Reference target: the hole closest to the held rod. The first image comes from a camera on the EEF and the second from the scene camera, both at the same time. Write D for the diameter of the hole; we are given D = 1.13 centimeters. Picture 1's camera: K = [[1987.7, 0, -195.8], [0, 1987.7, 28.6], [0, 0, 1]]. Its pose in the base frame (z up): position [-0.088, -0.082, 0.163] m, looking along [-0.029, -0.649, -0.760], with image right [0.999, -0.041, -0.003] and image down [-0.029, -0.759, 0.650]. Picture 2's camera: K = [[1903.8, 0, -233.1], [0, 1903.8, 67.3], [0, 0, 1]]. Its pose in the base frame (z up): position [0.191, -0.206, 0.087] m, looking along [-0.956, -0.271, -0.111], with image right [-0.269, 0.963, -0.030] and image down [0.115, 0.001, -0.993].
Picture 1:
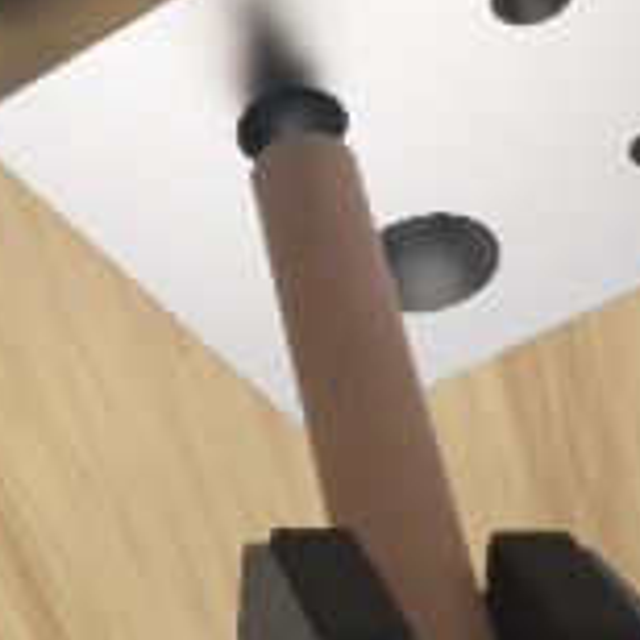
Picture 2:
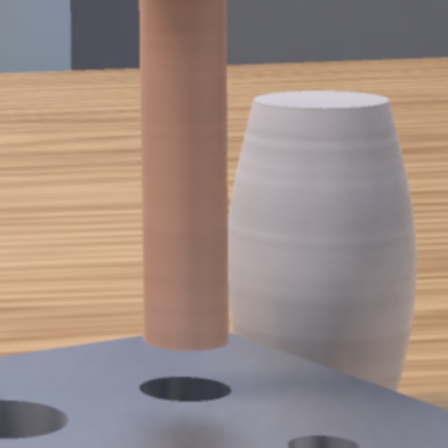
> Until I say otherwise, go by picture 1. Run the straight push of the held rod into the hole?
Yes. It's lined up and straight, so guide it straight in.
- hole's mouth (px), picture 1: [291, 128]
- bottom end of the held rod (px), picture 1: [303, 171]
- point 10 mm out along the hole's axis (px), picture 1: [310, 200]
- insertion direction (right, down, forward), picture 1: [0.00, -0.65, 0.76]
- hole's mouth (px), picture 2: [185, 388]
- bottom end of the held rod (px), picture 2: [186, 340]
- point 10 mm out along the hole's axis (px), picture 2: [184, 310]
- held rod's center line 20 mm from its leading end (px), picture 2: [184, 181]
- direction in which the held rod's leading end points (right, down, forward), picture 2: [0.03, 0.99, 0.10]
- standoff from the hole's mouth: 6.2 mm
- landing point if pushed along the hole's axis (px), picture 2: [186, 388]
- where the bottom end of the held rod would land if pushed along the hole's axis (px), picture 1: [291, 127]
